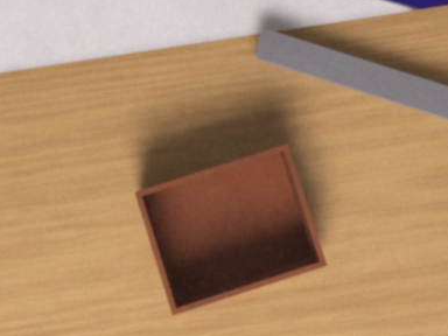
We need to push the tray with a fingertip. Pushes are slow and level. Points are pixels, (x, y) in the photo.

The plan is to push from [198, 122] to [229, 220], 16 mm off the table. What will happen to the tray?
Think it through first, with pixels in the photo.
In the photo, it goes mostly down.
The center of mass is at [229, 226].
The push's line passes through the center of mass.
Pushing down, through the center of mass, slides it with almost no turn.
Answer: It slides along with almost no turn.
